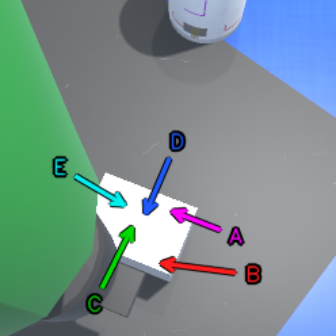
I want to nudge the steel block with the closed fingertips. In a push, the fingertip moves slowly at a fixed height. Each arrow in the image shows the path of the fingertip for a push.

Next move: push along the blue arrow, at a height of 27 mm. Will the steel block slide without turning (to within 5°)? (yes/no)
yes
